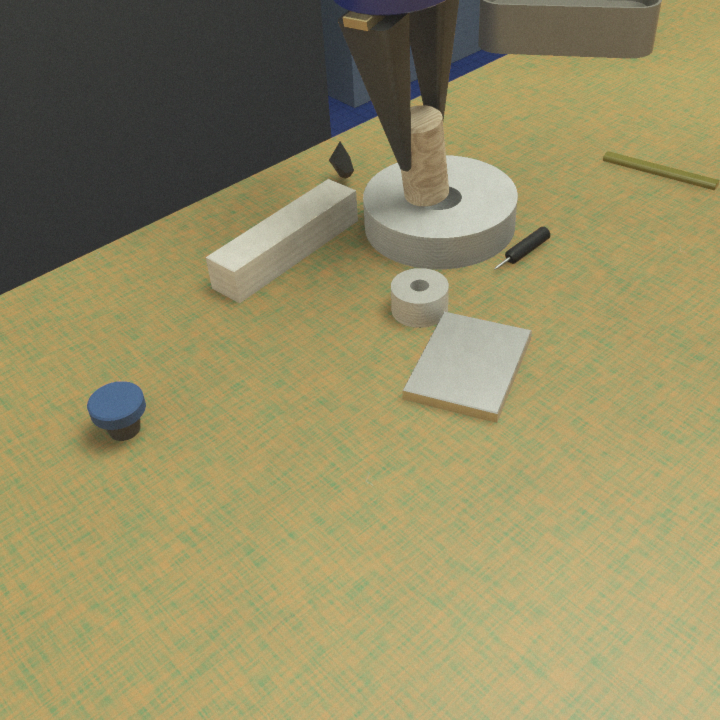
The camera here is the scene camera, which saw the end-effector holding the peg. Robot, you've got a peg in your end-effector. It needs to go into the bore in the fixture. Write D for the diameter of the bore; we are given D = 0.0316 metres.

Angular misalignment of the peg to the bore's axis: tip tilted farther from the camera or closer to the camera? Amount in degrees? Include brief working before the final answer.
Tip at (426, 194)
50 mm back along its center line: (419, 130)
If it were straight, that would be at (426, 126)
The difference has a component of 3.3 px closer to the camera
At about 0.76 px/mm, that's 3.3 / 0.76 = 4.3 mm
Its rear end leans asin(4.3 / 50) = 5° that way, so its tip points farther from the camera
So: 5° farther

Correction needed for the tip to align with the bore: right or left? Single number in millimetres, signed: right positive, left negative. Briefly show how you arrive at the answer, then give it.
Tip at (426, 194), bore at (438, 197)
Gap along the axis ≈ 4.9 mm
Pushed straight in, it lands at (426, 200)
Its miss has a component of 11.6 px left
Scale that way ≈ 1.48 px/mm
Offset = 11.6 / 1.48 = 7.8 mm
So: 7.8

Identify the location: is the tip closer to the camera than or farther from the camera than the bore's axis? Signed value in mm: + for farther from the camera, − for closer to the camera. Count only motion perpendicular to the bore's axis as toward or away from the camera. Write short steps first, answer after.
Tip at (426, 194), bore at (438, 197)
Gap along the axis ≈ 4.9 mm
Pushed straight in, it lands at (426, 200)
Its miss has a component of 3.4 px closer to the camera
Scale that way ≈ 0.8 px/mm
Offset = 3.4 / 0.8 = 4.2 mm
So: -4.2

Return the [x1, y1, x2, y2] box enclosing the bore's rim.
[415, 185, 461, 210]

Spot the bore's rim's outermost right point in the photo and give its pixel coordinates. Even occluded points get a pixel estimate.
(461, 197)

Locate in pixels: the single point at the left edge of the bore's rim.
(415, 197)

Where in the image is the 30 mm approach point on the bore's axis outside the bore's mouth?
(439, 157)
